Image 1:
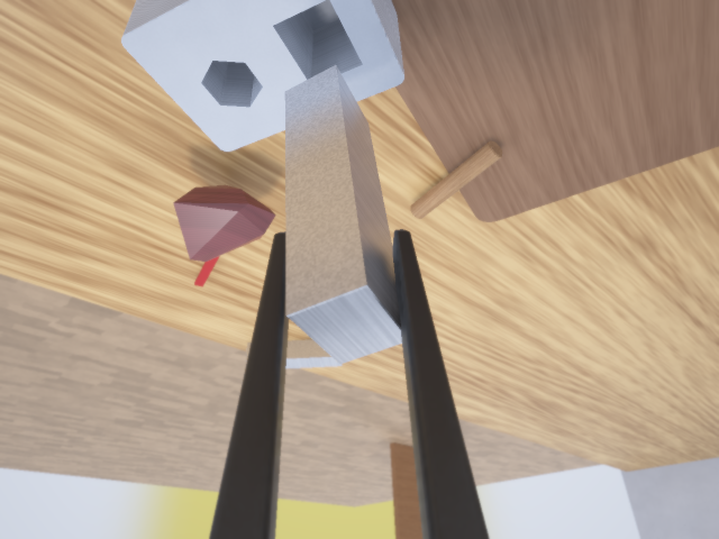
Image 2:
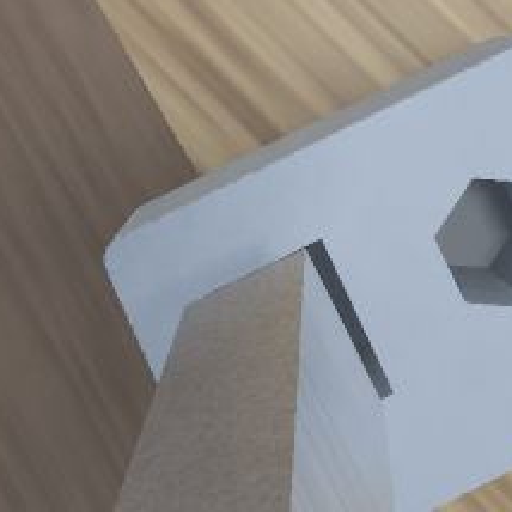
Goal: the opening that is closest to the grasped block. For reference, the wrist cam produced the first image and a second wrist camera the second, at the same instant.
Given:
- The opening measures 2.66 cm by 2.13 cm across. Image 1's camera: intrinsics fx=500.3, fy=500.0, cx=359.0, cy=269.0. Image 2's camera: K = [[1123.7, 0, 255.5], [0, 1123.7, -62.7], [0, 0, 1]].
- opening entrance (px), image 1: [319, 46]
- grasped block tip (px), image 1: [328, 107]
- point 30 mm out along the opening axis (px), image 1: [318, 102]
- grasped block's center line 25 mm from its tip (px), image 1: [333, 153]
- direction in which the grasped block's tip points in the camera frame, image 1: [-0.10, -0.76, 0.65]
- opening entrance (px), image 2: [297, 345]
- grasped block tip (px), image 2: [283, 353]
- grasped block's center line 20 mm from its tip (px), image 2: [277, 420]
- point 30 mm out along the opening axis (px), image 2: [307, 401]
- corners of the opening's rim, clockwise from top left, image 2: [201, 297], [321, 238], [394, 393], [272, 453]
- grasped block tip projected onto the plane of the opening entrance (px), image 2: [278, 311]
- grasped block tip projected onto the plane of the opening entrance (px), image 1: [328, 59]

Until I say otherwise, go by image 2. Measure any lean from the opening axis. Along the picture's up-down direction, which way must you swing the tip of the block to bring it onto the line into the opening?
Downward

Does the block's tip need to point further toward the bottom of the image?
Yes

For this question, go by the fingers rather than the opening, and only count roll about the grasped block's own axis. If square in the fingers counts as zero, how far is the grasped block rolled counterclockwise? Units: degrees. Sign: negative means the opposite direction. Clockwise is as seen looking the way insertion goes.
26

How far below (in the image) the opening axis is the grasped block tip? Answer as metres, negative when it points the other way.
-0.0051

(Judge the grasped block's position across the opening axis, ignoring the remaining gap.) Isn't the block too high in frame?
Yes

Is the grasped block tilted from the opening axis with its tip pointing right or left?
right

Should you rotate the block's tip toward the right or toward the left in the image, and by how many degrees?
Toward the left, 4°

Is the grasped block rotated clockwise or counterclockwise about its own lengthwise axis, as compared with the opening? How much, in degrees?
1° counterclockwise
